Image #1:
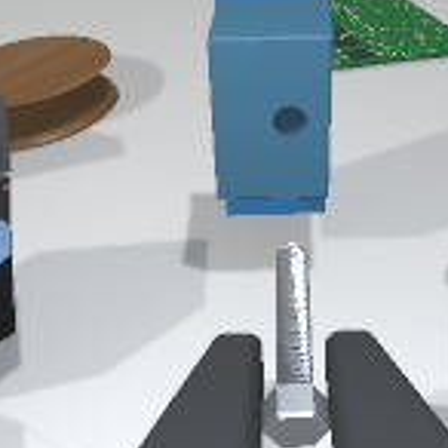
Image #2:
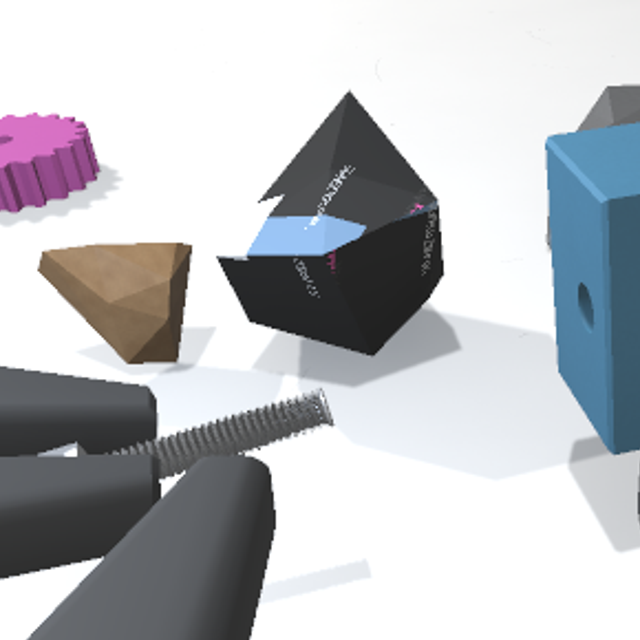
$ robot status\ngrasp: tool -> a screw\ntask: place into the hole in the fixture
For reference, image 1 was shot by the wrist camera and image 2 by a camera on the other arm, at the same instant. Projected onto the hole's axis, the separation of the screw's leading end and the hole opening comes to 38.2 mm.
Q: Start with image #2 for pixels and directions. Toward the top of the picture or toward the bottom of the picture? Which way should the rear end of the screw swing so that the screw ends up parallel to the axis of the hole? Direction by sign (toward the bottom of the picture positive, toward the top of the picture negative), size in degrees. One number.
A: -6.3
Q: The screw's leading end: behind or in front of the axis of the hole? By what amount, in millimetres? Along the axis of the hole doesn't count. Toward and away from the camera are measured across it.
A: behind, 3.9 mm
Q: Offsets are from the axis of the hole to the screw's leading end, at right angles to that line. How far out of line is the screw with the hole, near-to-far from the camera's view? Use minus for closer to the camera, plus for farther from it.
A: +3.9 mm
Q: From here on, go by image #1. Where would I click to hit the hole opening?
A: (290, 121)
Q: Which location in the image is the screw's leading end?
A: (291, 254)
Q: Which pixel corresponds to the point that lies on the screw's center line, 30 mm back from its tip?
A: (295, 388)
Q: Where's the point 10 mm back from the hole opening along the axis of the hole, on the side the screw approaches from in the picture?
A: (290, 143)
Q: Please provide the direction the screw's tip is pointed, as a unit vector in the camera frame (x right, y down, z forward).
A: [-0.10, -0.77, 0.63]
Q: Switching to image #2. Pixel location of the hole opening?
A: (585, 308)
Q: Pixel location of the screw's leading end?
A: (327, 406)
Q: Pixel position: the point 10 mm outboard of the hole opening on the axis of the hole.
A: (518, 320)
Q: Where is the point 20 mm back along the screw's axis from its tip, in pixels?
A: (184, 451)
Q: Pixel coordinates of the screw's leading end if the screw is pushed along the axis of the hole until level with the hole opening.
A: (587, 354)
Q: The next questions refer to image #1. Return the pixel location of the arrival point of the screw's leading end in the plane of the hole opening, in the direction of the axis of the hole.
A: (289, 152)
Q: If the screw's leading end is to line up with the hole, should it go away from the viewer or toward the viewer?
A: toward
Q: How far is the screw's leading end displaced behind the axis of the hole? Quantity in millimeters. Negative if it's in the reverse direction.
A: 7.7
